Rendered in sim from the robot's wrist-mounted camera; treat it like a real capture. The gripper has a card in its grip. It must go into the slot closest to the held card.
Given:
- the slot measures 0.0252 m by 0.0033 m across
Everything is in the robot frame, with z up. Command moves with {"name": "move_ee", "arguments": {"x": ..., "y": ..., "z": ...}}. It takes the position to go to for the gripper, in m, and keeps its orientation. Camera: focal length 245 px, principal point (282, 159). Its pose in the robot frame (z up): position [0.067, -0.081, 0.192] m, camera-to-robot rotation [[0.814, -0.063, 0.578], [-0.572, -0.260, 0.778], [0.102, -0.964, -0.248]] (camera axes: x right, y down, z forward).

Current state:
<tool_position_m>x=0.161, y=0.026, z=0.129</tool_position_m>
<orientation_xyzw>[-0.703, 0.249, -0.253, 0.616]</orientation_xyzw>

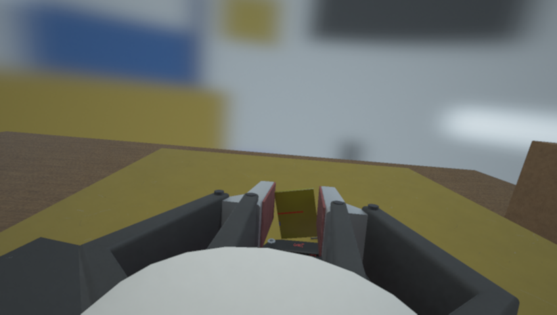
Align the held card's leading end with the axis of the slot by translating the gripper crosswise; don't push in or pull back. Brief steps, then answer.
Now at x=0.161, y=0.026, z=0.129
Move by x=-0.002, y=-0.002, z=0.000
x: 0.161 - 0.002 = 0.159
y: 0.026 - 0.002 = 0.024
z: 0.129 + 0.000 = 0.129
So: {"name": "move_ee", "arguments": {"x": 0.159, "y": 0.024, "z": 0.129}}
